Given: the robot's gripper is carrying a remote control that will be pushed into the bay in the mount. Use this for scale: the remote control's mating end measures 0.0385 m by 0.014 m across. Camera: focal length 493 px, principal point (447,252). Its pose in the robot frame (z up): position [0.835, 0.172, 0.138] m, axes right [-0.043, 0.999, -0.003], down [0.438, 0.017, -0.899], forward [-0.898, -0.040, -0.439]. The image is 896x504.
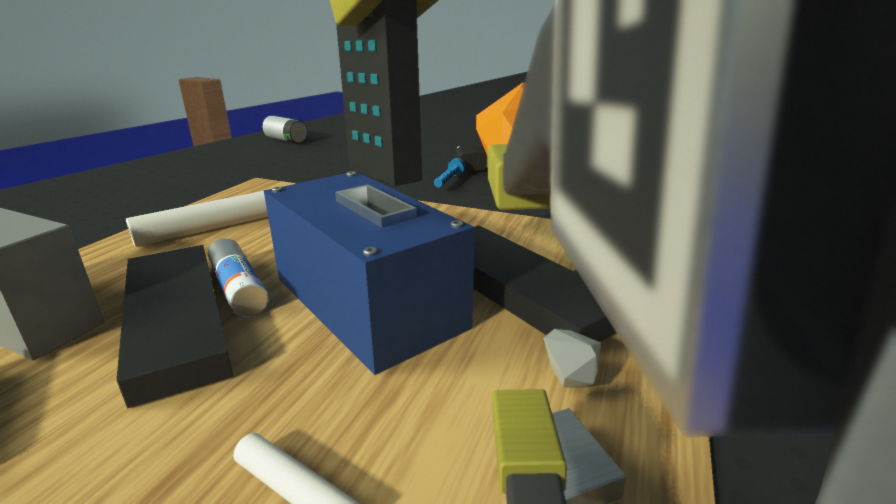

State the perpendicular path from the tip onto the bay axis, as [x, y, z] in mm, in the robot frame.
[-7.4, -7.0, 0.0]

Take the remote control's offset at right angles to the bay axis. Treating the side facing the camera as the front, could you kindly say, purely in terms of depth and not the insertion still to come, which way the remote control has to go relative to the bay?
Toward the back

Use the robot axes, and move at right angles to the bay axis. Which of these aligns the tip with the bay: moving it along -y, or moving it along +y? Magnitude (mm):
-y, 7 mm

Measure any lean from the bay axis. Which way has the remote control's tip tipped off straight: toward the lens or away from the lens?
Toward the lens, by 3°.

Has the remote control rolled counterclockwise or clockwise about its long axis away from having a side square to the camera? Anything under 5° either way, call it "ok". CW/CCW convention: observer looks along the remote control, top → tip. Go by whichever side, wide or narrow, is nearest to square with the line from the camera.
counterclockwise

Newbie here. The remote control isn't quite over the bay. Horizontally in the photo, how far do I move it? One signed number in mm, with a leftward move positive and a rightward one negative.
+5 mm

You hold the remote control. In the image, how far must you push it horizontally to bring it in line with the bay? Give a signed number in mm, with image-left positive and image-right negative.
+5 mm

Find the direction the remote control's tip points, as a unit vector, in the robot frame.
[0.05, 0.01, -1.00]
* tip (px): (384,175)
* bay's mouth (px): (373,199)
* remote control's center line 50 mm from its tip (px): (376,53)
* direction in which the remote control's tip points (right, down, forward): [0.01, 0.92, 0.39]
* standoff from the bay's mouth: 14 mm
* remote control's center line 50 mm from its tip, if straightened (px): (377,54)
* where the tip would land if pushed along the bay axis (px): (386,205)
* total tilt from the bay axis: 3°
